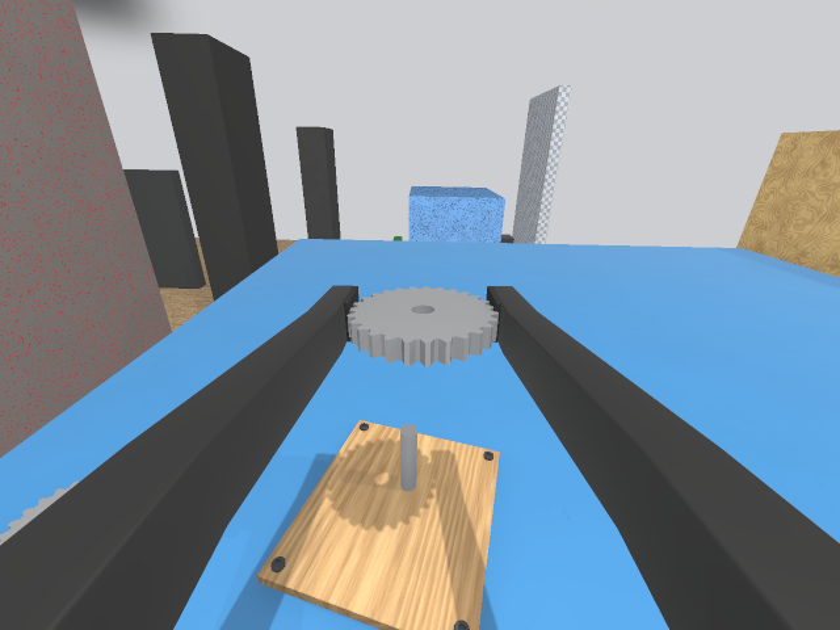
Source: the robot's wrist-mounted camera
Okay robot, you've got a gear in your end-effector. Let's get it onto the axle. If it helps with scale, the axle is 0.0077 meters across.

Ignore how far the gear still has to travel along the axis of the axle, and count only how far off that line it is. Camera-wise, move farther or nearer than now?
Farther
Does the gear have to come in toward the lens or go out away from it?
out
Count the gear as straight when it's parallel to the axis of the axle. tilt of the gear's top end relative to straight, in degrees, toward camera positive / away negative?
-2°
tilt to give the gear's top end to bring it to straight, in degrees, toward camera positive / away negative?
+2°
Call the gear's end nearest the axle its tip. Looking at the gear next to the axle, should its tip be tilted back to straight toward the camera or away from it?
Its tip should be tilted back away from the camera.
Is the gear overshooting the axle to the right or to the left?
right
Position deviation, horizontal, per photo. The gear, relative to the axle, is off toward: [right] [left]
Right
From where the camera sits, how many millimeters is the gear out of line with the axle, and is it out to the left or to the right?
5 mm, to the right
